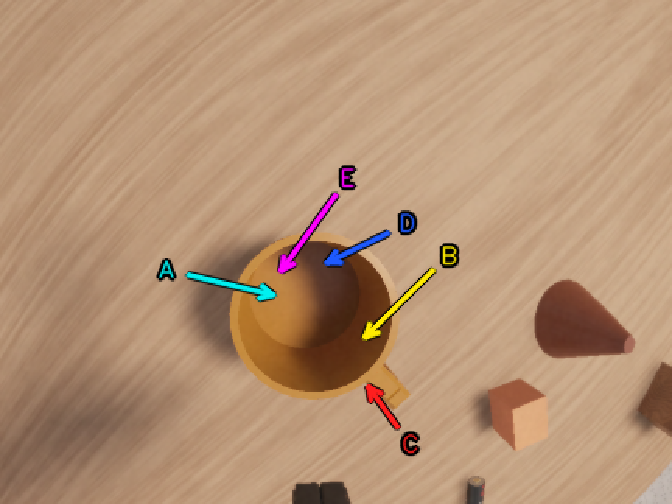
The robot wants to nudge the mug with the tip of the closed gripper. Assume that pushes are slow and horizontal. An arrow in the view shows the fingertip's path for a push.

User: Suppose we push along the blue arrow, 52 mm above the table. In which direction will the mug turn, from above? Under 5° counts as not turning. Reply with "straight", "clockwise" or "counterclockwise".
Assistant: counterclockwise
